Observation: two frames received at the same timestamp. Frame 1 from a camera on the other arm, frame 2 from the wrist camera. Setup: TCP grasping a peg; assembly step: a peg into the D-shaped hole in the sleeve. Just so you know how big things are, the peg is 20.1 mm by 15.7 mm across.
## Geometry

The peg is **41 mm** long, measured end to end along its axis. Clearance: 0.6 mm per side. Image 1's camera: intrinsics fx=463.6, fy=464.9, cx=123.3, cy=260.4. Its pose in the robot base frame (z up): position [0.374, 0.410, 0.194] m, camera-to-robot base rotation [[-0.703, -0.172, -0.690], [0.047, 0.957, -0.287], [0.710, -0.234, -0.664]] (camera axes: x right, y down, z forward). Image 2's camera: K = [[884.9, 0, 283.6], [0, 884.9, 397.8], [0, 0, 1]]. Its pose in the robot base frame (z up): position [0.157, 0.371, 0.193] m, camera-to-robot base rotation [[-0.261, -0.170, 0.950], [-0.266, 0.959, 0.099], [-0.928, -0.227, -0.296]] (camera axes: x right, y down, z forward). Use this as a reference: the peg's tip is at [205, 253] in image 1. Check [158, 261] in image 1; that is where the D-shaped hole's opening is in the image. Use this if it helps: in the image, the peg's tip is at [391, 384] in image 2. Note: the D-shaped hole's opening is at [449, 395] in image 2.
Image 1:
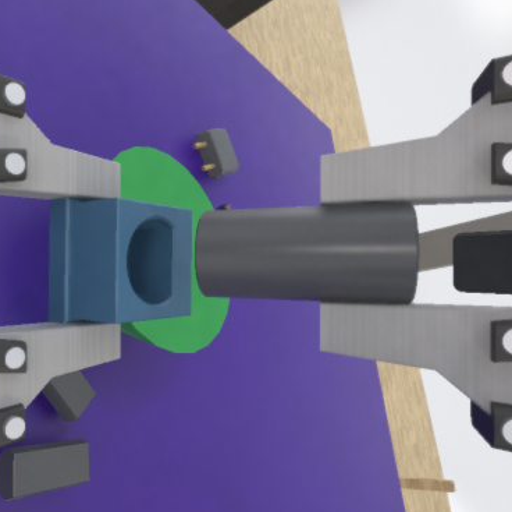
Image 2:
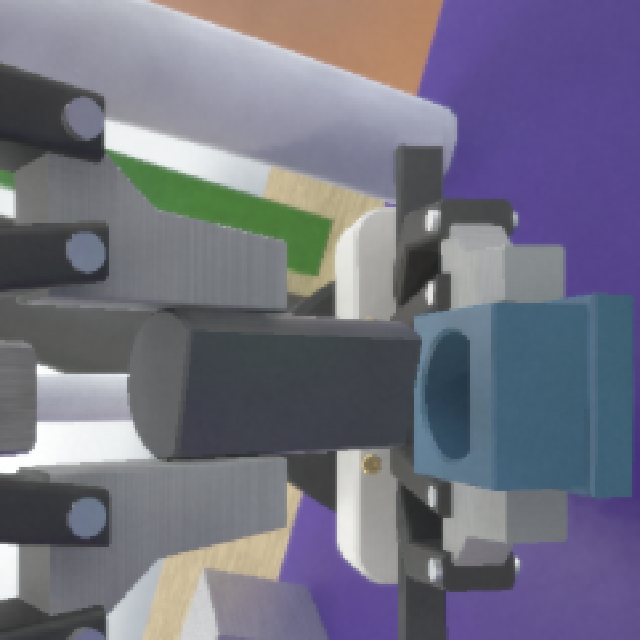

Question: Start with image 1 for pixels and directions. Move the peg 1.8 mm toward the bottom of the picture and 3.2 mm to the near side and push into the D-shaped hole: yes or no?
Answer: No. Tilt the peg's back end 20° to the near side, pivoting on its leading end. Roll it 13° counterclockwise, as seen from its back end. Then make that move, and slide it straight in.
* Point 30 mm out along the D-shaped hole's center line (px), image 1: [272, 262]
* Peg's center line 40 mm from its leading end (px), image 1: [404, 253]
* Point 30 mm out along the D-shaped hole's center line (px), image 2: [274, 397]
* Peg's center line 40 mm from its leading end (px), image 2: [168, 384]
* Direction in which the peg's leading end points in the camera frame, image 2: [0.80, -0.01, 0.60]
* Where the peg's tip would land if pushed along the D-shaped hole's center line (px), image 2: [458, 384]
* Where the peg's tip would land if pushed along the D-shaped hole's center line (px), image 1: [166, 254]

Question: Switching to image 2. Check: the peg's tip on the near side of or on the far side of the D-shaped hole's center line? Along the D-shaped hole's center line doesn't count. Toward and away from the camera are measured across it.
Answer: Near side

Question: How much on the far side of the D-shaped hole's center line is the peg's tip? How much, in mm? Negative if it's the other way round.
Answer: -3.1
